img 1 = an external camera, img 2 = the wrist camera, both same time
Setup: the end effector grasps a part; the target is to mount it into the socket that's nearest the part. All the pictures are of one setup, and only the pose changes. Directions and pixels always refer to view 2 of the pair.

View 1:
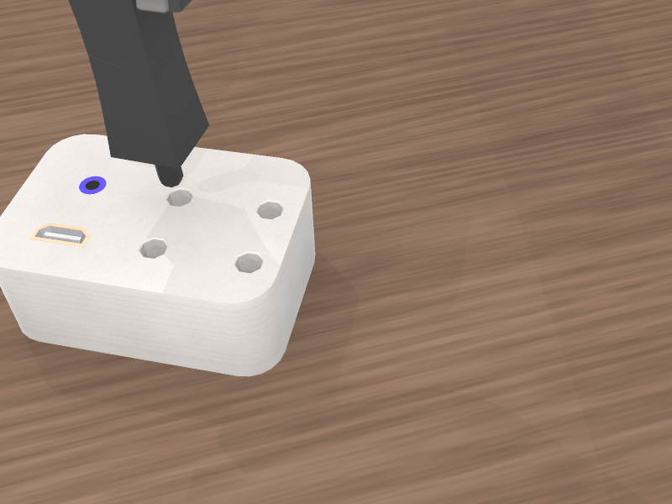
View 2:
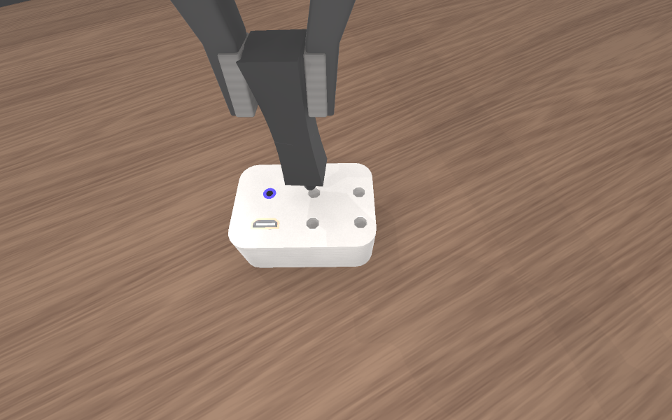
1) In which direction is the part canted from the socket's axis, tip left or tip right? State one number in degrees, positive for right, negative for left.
3

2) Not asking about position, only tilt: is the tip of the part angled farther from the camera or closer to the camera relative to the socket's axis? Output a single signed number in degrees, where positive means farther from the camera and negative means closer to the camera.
-1

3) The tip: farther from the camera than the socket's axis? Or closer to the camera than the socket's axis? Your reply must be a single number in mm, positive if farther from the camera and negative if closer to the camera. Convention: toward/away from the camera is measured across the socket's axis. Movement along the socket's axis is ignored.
0.8

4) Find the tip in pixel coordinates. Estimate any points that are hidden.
(310, 186)

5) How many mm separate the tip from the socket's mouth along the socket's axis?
5.6 mm

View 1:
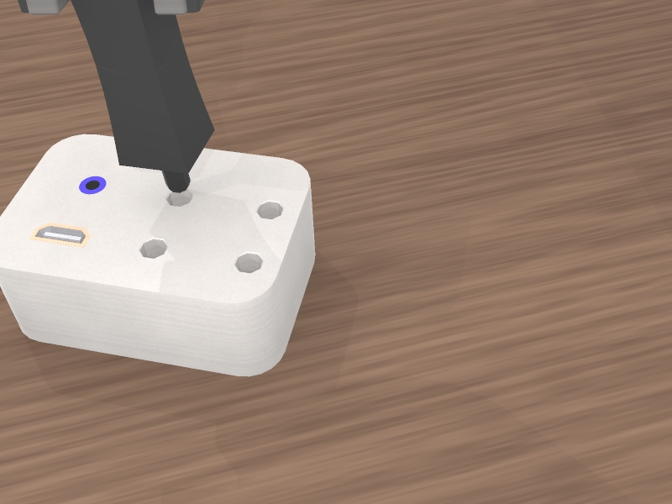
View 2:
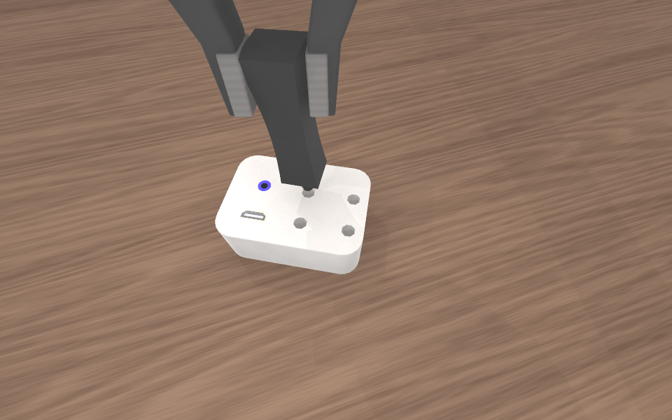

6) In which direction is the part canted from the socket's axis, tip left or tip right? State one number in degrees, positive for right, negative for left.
3

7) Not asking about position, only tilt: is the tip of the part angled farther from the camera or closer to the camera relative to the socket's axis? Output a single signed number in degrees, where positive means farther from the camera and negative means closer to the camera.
-1

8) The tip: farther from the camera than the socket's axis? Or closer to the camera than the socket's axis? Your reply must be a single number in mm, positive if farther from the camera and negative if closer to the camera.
1.7

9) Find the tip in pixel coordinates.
(308, 187)

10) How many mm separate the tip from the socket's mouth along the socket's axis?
2.5 mm

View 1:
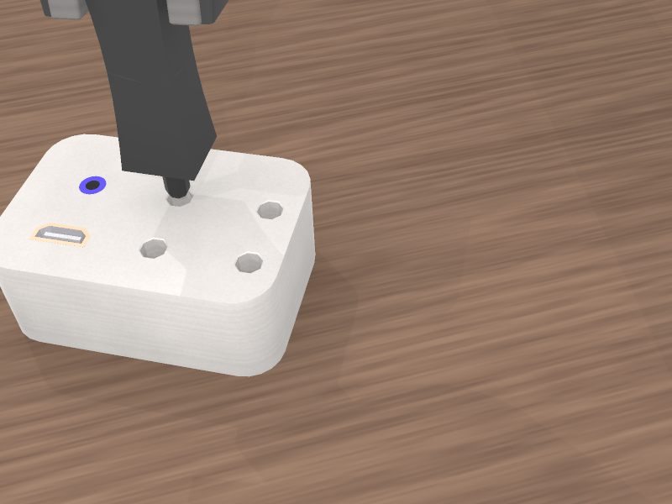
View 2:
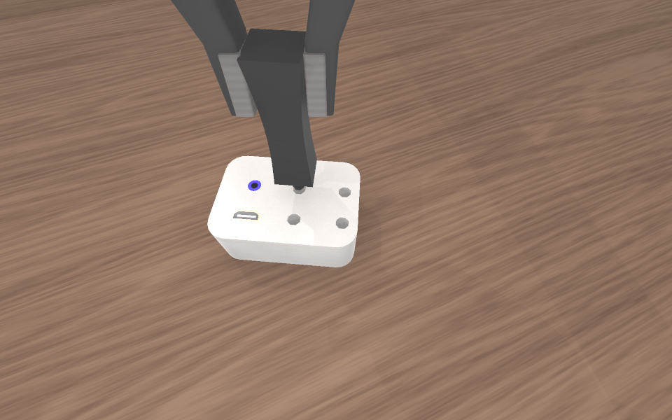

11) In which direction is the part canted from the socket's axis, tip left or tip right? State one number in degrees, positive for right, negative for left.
0

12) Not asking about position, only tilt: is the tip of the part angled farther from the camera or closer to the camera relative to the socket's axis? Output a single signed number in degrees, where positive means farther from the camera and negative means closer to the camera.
0

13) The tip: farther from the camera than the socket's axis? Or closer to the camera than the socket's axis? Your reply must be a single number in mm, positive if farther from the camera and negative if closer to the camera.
0.1

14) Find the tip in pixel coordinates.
(299, 186)

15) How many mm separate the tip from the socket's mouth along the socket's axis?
1.8 mm

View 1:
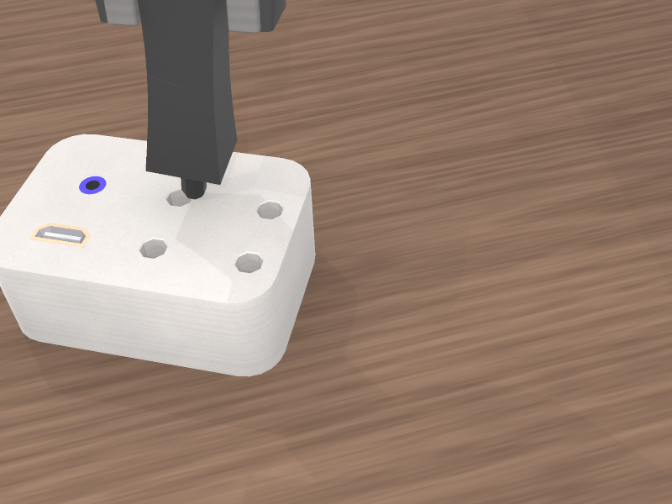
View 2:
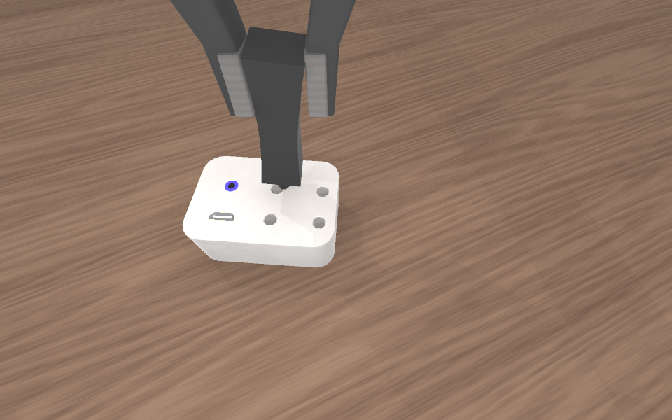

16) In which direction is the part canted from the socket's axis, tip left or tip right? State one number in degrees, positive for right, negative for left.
-7

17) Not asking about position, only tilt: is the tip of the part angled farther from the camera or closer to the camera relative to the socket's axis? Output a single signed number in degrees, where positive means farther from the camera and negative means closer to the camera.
3

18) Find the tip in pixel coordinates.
(283, 185)

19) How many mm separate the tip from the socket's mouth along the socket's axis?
0.8 mm

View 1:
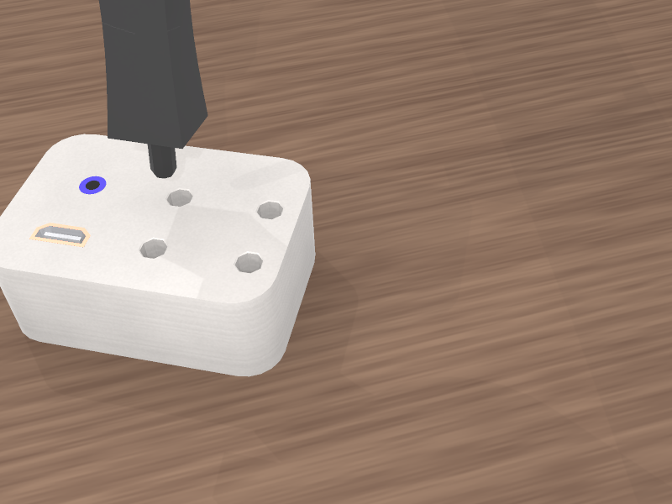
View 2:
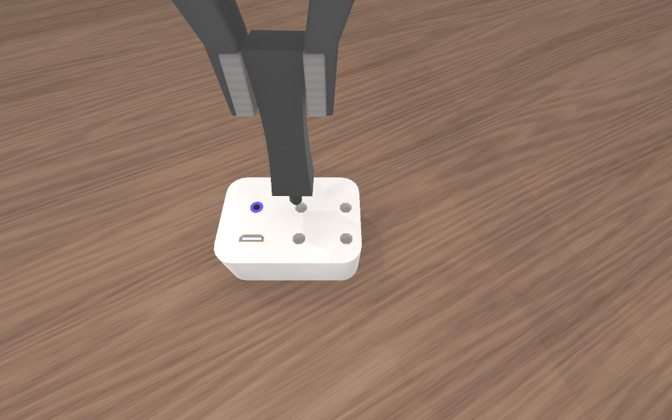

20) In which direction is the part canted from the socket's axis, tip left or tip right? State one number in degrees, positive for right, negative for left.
-4

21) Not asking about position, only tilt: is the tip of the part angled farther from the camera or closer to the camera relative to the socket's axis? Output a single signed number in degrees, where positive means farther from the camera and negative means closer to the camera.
-10

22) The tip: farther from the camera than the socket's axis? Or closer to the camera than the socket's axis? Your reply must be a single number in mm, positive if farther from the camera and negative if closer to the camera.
-2.9

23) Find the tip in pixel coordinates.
(296, 201)

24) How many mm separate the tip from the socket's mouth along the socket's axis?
11.9 mm
